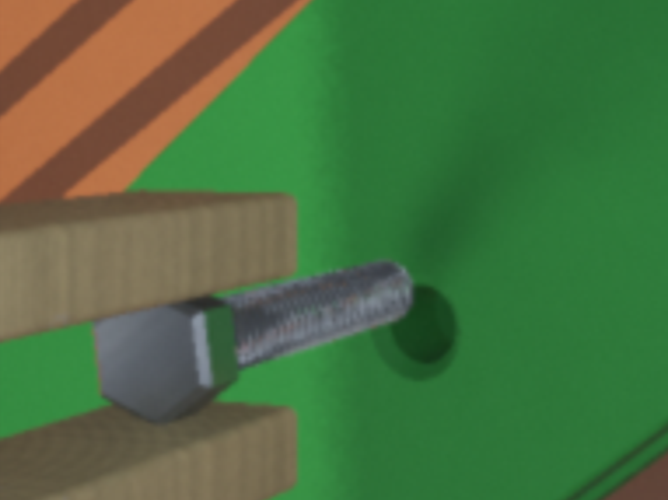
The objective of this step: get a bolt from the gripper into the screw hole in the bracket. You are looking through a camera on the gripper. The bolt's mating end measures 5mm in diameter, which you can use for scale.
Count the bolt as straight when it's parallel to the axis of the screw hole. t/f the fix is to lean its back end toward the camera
false
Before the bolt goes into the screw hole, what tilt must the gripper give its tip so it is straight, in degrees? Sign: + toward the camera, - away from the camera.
+9.9°
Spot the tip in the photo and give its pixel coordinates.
(387, 290)
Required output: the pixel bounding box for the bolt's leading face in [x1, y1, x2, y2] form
[359, 259, 415, 321]
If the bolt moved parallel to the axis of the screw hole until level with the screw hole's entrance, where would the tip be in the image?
(407, 285)
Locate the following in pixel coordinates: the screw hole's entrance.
(414, 326)
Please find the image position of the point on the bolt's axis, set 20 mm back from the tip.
(261, 324)
